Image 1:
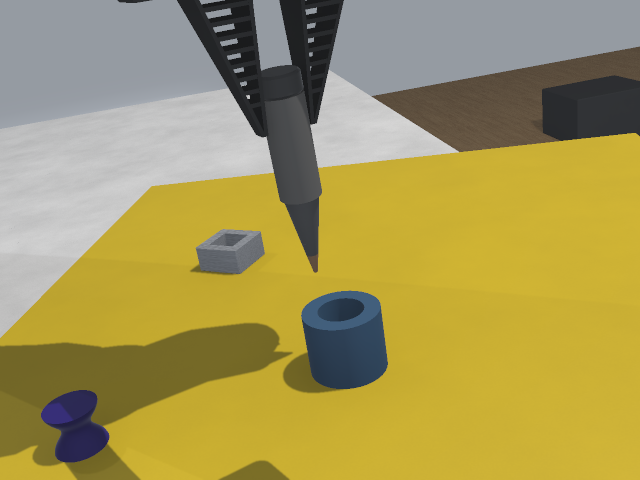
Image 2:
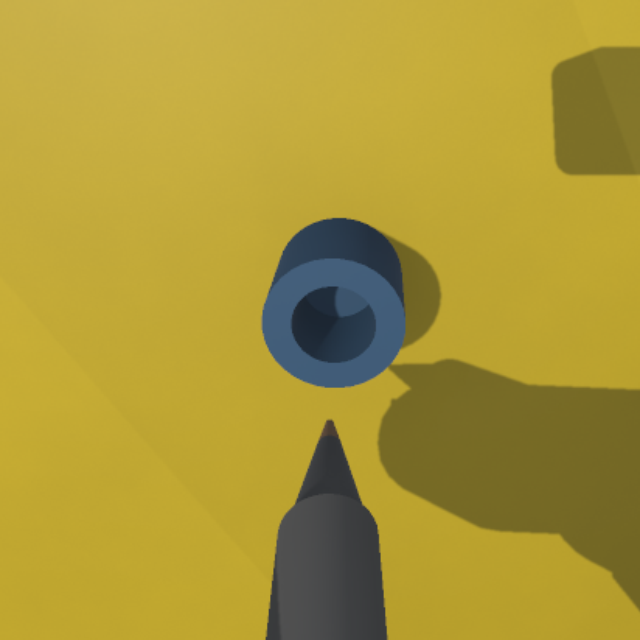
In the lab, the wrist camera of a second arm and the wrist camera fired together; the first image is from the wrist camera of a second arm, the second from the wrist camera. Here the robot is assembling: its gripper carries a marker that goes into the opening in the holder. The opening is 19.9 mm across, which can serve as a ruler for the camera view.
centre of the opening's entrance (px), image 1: (340, 309)
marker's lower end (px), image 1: (315, 271)
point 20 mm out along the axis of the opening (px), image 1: (334, 266)
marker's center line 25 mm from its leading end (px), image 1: (305, 220)
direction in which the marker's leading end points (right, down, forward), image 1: [0.16, 0.88, 0.45]
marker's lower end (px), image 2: (329, 422)
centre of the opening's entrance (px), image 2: (333, 325)
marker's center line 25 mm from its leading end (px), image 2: (328, 493)
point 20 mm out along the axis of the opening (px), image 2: (327, 370)
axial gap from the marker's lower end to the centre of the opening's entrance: 11.2 mm
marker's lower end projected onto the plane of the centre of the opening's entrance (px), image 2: (332, 395)
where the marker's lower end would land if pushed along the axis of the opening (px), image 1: (319, 294)
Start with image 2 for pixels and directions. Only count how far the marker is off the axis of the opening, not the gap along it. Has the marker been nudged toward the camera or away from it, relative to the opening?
Away from it
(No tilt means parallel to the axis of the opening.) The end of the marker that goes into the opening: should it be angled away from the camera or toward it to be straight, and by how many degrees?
Toward the camera, 4°
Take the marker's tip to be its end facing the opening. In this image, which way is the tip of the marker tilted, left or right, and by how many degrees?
Left, 3 degrees
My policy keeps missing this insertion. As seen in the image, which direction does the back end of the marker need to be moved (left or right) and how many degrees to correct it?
Left, 3 degrees
